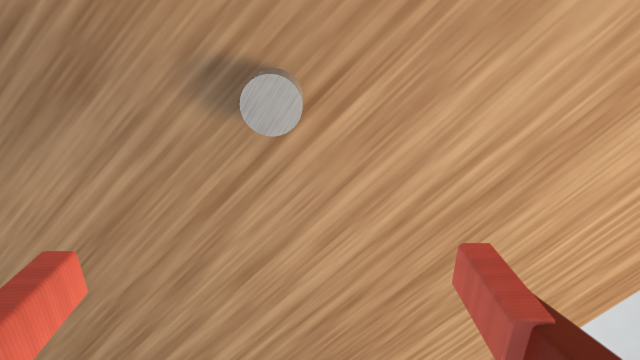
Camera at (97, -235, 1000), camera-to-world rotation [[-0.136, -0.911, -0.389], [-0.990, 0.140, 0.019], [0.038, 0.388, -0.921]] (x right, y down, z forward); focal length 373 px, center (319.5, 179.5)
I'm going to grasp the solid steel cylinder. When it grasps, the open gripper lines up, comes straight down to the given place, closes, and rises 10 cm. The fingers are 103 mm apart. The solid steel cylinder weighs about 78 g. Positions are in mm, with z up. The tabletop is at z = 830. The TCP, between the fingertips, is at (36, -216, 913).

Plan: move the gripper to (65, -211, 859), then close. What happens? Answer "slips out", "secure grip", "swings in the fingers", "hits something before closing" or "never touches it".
never touches it
